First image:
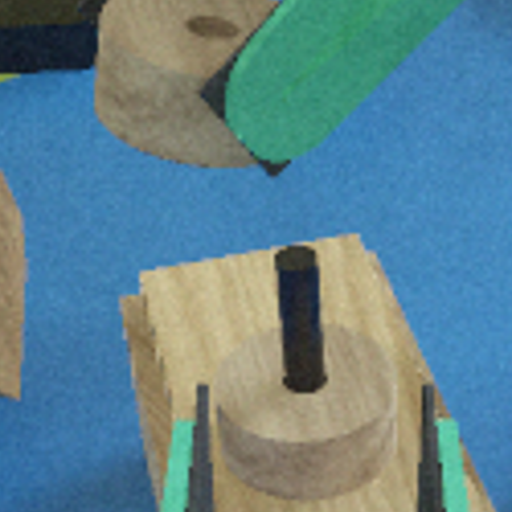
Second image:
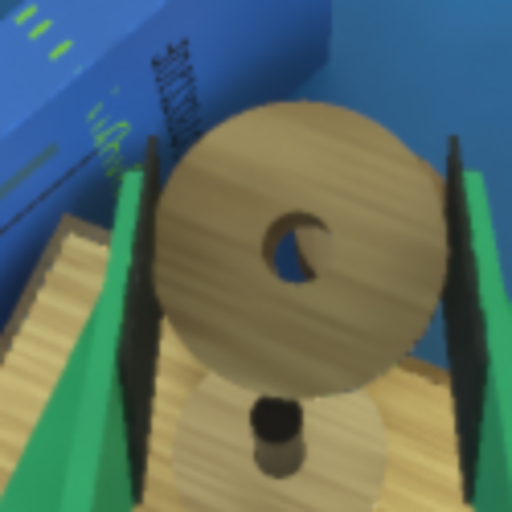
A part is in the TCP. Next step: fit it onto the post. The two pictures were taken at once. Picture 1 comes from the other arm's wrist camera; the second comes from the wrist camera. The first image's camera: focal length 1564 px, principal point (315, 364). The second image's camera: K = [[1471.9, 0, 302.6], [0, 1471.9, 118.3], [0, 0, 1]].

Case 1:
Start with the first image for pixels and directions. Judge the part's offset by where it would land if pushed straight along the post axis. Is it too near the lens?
Yes
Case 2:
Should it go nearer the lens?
No
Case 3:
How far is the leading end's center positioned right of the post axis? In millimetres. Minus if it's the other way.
-12.8
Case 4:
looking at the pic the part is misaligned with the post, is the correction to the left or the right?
to the right
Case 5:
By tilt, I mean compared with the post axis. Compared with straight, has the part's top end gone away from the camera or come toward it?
Away
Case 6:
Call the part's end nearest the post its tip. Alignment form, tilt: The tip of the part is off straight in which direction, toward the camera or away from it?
The tip is off straight by 2° toward the camera.
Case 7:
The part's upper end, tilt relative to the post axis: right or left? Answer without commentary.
right
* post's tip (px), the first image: (296, 257)
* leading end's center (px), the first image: (200, 114)
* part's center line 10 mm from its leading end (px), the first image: (208, 53)
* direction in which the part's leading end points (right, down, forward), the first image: [-0.16, 0.79, 0.58]
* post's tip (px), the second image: (276, 417)
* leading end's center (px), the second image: (307, 259)
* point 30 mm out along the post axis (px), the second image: (272, 365)
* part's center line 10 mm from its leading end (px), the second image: (300, 251)
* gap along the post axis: 30.0 mm
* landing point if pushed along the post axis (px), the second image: (307, 324)
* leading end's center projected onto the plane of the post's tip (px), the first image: (219, 275)
